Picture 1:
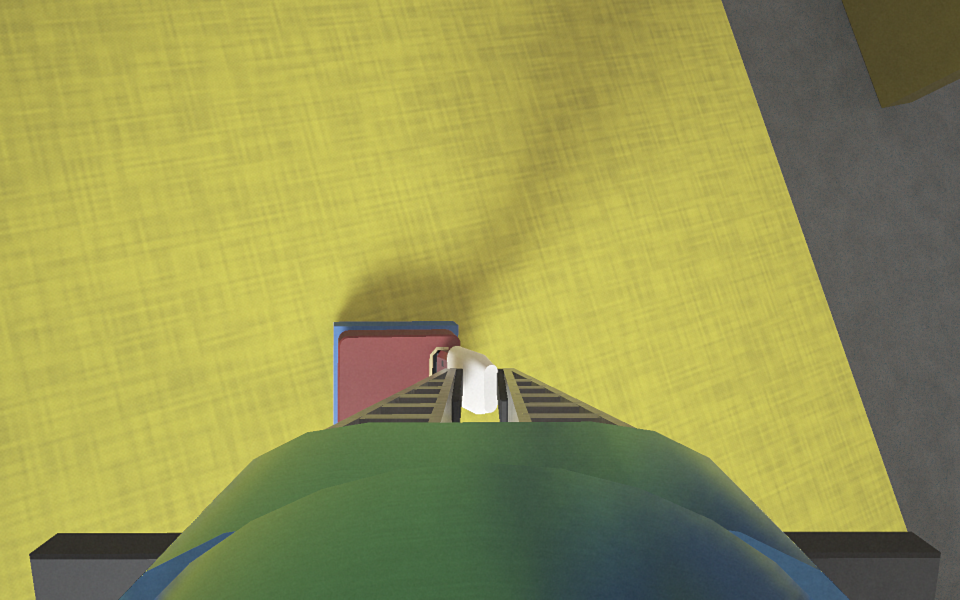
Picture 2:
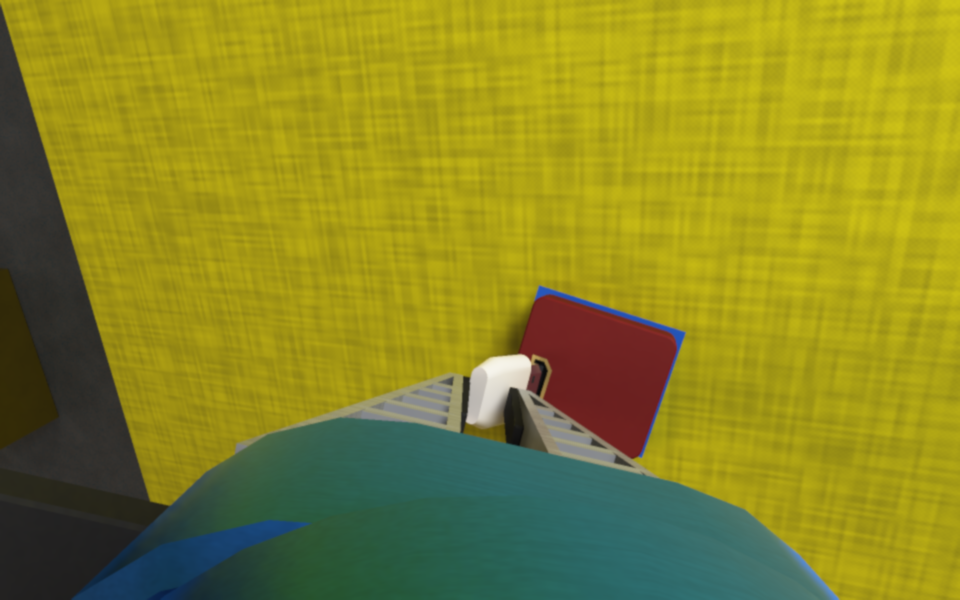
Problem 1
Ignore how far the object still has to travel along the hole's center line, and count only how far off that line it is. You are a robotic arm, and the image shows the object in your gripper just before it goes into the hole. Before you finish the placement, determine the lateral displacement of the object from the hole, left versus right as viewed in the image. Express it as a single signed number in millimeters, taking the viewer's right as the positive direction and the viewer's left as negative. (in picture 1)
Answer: +1 mm
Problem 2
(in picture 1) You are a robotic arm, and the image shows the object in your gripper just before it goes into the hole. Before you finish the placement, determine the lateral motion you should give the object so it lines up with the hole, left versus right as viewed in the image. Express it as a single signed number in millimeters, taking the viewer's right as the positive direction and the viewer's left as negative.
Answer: -1 mm
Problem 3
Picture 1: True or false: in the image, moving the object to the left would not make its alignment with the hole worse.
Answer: True
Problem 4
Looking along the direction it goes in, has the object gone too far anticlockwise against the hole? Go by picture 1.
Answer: Yes
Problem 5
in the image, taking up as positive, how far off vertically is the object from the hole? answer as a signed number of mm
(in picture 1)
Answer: +1 mm
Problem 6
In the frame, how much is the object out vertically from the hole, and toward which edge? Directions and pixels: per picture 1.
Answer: 1 mm, toward the top edge
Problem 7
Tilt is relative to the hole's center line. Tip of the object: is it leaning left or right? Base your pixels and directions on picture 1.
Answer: Left.
